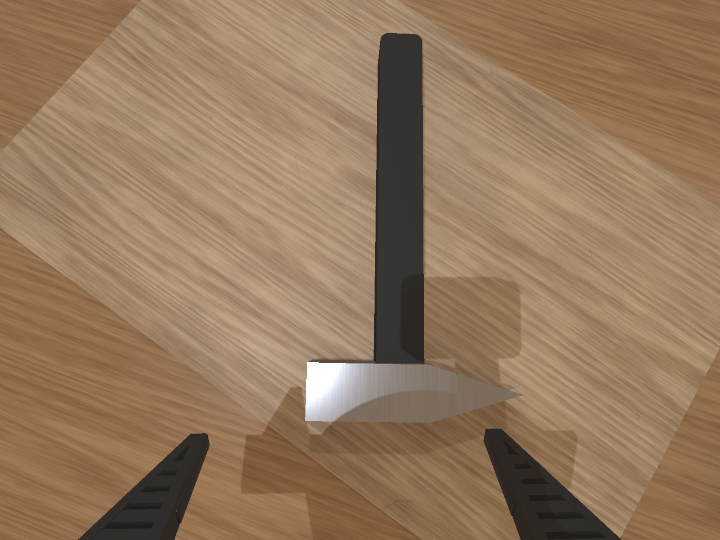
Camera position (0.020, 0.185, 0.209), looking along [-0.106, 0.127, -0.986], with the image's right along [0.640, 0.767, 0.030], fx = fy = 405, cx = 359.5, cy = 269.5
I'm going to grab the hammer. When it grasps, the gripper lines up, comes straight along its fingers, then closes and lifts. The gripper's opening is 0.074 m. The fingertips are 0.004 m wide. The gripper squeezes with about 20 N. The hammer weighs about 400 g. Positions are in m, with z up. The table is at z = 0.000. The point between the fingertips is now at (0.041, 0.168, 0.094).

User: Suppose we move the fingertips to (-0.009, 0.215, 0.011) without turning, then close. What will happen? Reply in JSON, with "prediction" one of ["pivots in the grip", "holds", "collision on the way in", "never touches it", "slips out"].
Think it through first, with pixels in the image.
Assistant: Open fingertips: (282, 251) and (430, 251)
Their height above the table: 0.011 m
Way in: clear.
The fingers overlap it by 0.011 m from their tips.
Width at the pads: 0.024 m
Once gripped, the pads press on it about 15° from head-on.
Weight: about 400 g
Center of mass: (392, 366)
That's more twist than the pads can resist.
Answer: {"prediction": "pivots in the grip"}
